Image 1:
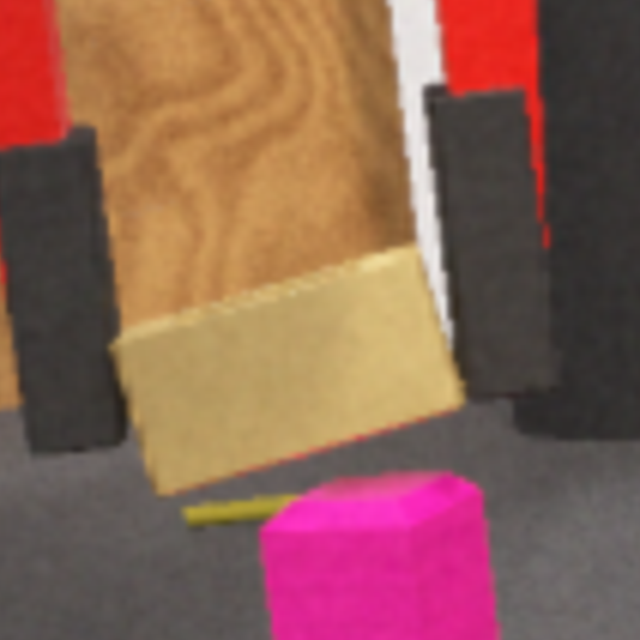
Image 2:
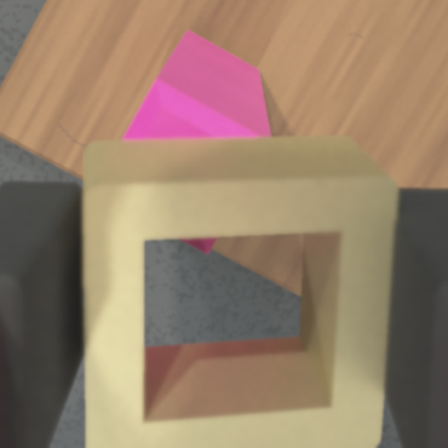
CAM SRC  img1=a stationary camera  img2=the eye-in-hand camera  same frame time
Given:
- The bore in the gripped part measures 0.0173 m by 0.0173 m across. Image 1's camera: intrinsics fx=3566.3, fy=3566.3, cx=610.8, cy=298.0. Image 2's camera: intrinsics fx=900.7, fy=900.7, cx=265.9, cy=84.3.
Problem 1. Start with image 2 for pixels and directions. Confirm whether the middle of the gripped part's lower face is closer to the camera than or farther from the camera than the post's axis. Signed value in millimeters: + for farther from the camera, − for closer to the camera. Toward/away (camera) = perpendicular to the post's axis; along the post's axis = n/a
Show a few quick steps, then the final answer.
Image 2: leading end at (220, 264), post at (181, 172)
Image 1: leading end at (312, 439), post at (368, 487)
Let g be the gap along the axis, d the offset away from image 2's camera, and s the offset to the right in image 2
s ≈ 5.3 mm
In image 2 it looks 8.1 mm out along the axis: 0.25 g + 0.96 d - 0.11 s = 8.1
In image 1 it looks 4.8 mm out along the axis: 0.98 g + 0.18 d + 0.02 s = 4.8
Solving: g = 3.3 mm, d = 8.2 mm
Answer: 8.2

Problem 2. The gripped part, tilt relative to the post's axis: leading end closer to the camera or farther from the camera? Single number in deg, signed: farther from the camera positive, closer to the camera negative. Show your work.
Leading end at (220, 264)
10 mm back along its center line: (236, 310)
If it were straight, that would be at (218, 302)
The difference has a component of 6.0 px farther from the camera
At about 10.46 px/mm, that's 6.0 / 10.46 = 0.6 mm
Its back end leans asin(0.6 / 10) = 3° that way, so its leading end points closer to the camera
Answer: -3

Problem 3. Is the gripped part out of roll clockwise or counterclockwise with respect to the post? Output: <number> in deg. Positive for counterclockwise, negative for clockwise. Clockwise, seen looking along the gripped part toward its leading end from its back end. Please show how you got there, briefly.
Across its leading end, its midline runs from (84, 271) to (348, 258)
Matched to the post, that would run from (100, 209) to (330, 315)
So it's rolled about 28° counterclockwise
Answer: 28

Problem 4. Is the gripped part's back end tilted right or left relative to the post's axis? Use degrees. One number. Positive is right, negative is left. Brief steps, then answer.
Leading end at (220, 264)
10 mm back along its center line: (236, 310)
If it were straight, that would be at (218, 302)
The difference has a component of 18.9 px right
At about 10.94 px/mm, that's 18.9 / 10.94 = 1.7 mm
Its back end leans asin(1.7 / 10) = 10° that way, so its leading end points left
Answer: 10
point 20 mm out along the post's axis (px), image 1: (340, 255)
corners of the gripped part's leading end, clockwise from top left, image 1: (168, 469), (456, 383), (468, 406), (154, 500)
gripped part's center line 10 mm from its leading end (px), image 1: (279, 329)
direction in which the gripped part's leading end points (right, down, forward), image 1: [0.28, 0.96, 0.07]
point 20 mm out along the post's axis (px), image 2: (166, 231)
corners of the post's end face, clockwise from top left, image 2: (161, 107), (246, 154), (199, 236), (115, 190)
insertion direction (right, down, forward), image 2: [-0.03, -0.15, 0.99]
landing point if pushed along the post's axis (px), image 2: (220, 254)
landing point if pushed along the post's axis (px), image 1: (316, 476)
